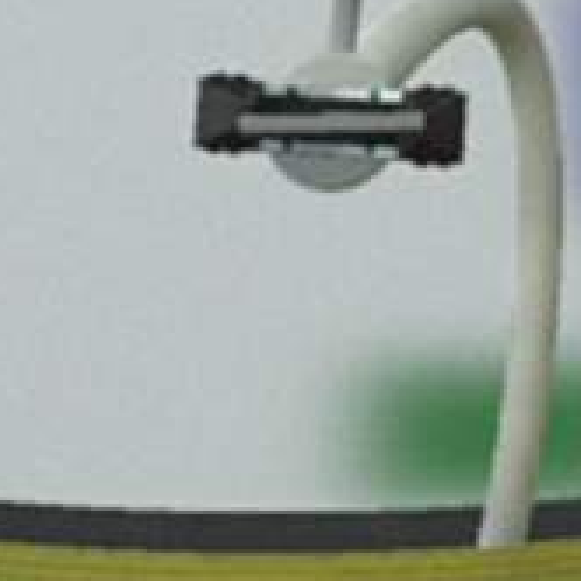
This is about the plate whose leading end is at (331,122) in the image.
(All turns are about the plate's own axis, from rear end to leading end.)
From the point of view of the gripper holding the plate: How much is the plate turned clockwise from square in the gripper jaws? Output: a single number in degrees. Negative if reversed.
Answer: 5
